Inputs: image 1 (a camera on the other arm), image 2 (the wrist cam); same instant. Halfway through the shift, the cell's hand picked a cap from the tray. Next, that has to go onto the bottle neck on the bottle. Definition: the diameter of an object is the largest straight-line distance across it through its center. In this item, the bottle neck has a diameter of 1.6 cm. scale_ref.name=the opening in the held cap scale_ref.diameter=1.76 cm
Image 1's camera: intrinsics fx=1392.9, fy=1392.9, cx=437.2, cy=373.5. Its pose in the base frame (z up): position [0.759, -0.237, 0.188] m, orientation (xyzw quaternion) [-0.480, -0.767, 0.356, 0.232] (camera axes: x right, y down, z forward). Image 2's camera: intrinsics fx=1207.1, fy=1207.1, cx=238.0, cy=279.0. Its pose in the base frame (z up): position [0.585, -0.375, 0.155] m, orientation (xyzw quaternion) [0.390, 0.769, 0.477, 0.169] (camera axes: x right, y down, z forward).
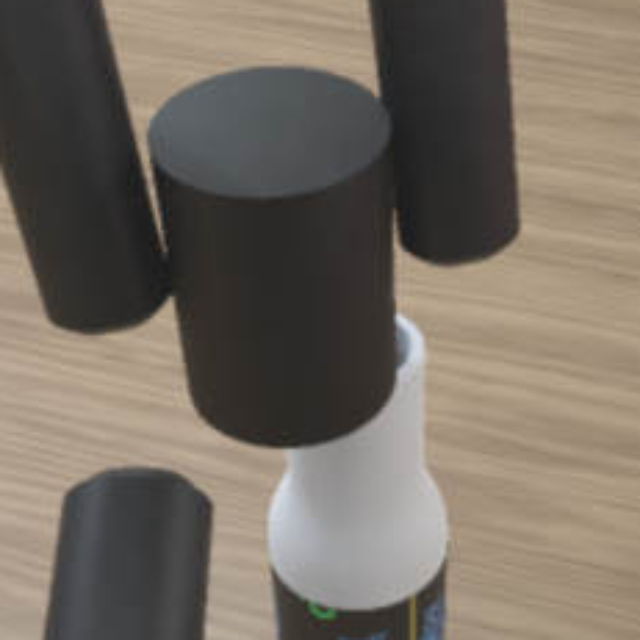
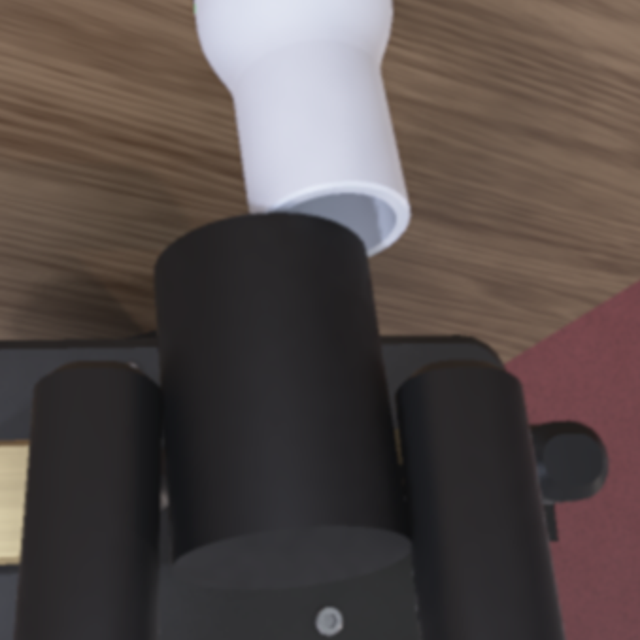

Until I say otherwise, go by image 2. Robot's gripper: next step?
Swing the cap's tail end 2° toward the viewer, pivoting on its leading end. Move the cap 7.8 mm to the right and 3.7 mm toward the viewer. Then push it straight on.
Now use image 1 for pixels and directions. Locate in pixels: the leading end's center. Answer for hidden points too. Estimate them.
(293, 376)
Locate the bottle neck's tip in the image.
(352, 345)
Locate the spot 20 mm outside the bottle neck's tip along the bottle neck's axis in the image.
(347, 190)
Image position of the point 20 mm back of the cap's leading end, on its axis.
(278, 224)
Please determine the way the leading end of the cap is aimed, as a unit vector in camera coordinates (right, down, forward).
[0.00, 0.74, 0.67]
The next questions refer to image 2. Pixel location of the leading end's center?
(260, 264)
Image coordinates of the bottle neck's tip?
(332, 229)
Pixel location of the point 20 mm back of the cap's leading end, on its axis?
(279, 448)
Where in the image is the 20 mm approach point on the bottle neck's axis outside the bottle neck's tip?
(364, 411)
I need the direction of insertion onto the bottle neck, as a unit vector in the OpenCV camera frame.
[-0.11, -0.87, 0.49]
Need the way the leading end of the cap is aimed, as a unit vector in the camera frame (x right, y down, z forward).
[-0.09, -0.89, 0.45]
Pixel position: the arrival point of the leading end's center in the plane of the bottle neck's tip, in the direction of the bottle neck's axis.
(259, 259)
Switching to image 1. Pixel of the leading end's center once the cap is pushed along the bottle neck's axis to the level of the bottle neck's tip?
(293, 381)
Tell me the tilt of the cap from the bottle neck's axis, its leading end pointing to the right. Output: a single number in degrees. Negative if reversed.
+1
